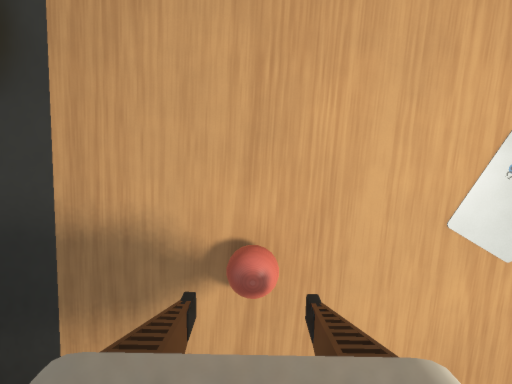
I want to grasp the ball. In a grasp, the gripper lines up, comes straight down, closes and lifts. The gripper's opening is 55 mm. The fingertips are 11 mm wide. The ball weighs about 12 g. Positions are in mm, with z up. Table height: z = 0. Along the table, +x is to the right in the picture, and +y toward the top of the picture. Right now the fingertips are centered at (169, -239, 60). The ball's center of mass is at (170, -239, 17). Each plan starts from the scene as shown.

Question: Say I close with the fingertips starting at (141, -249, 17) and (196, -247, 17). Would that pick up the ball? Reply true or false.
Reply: true

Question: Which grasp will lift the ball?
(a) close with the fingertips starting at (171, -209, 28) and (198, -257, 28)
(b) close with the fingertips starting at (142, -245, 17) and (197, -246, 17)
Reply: (b)

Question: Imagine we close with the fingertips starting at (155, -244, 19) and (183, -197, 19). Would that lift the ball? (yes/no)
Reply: no

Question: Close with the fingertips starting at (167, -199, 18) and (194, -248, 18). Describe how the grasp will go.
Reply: A finger catches its edge, and pushes it aside.

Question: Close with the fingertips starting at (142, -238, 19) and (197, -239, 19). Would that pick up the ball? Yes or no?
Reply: Yes
